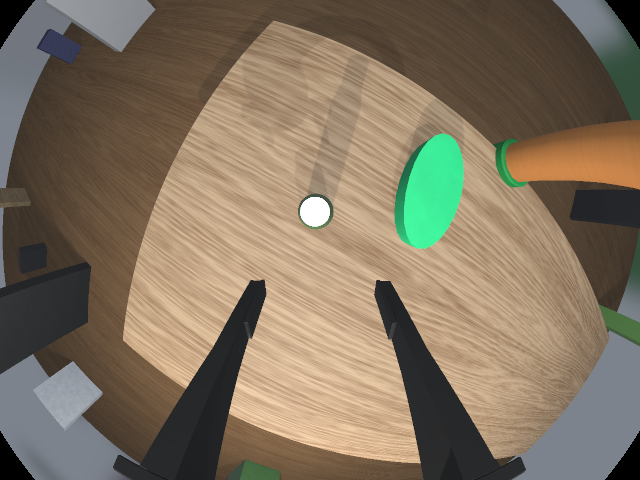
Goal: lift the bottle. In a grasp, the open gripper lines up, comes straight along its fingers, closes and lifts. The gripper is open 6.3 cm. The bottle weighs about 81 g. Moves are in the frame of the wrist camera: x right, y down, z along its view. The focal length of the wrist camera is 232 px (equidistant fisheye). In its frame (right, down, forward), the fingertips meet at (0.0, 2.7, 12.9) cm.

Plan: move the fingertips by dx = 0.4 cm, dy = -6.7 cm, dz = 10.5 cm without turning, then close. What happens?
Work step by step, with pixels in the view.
Open fingertips: (293, 201) and (354, 201)
Their height above the table: 9.2 cm
Way in: clear.
The fingers overlap it by 2.2 cm from their tips.
Width at the pads: 2.9 cm
Once gripped, the pads press on it about 10° from head-on.
Weight: about 81 g
Center of mass: (316, 211)
The pads can hold that.
Answer: It's held firmly, and lifts cleanly.

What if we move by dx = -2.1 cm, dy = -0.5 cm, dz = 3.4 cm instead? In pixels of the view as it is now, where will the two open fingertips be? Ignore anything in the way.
(248, 269) and (334, 271)

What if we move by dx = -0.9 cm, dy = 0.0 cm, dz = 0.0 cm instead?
(251, 286) and (360, 287)
